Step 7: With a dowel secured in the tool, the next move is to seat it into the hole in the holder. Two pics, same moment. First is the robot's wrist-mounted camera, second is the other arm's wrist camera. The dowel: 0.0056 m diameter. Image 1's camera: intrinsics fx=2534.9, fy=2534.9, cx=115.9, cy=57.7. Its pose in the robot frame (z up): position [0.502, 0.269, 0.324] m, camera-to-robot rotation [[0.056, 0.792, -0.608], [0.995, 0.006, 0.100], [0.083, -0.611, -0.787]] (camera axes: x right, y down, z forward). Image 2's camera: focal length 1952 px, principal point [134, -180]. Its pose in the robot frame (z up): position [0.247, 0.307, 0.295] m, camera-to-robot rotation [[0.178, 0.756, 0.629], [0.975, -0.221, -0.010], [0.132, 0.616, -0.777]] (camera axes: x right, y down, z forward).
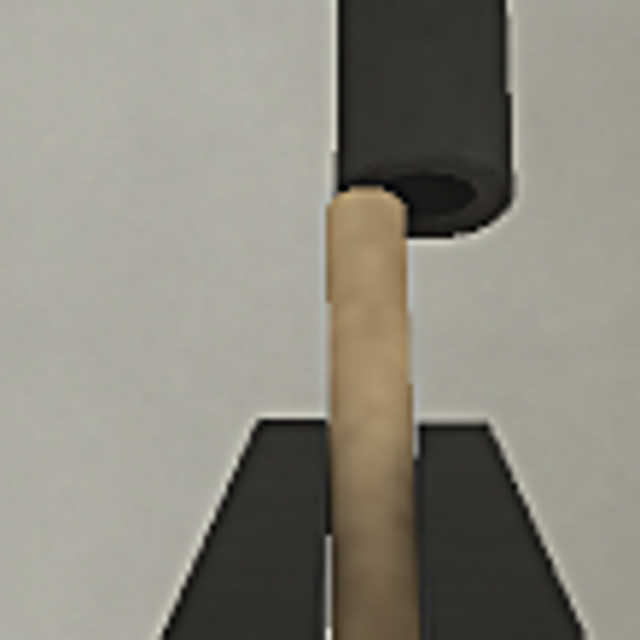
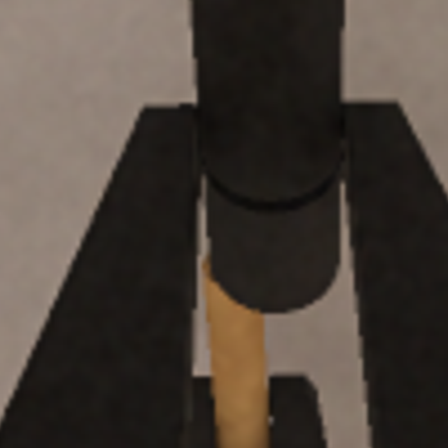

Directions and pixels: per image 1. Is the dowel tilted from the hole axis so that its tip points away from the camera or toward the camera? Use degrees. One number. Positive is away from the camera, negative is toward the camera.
12
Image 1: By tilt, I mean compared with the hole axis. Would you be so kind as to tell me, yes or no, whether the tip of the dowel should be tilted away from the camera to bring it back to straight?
No
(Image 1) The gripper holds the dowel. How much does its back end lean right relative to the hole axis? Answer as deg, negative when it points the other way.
1
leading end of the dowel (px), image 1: [365, 212]
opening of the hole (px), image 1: [424, 201]
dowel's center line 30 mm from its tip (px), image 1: [374, 577]
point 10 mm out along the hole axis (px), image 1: [426, 328]
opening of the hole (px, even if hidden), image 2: [274, 257]
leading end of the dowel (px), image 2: [231, 265]
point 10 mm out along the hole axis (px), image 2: [276, 311]
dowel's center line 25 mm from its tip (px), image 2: [243, 432]
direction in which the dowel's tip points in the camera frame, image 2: [-0.08, -0.83, -0.56]
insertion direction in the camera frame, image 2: [-0.07, -0.70, -0.71]
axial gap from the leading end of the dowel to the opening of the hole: 1 mm
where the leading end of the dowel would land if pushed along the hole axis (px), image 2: [230, 259]
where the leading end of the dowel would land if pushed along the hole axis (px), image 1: [365, 200]
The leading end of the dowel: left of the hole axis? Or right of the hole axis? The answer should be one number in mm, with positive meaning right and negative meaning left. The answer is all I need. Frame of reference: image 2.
-4
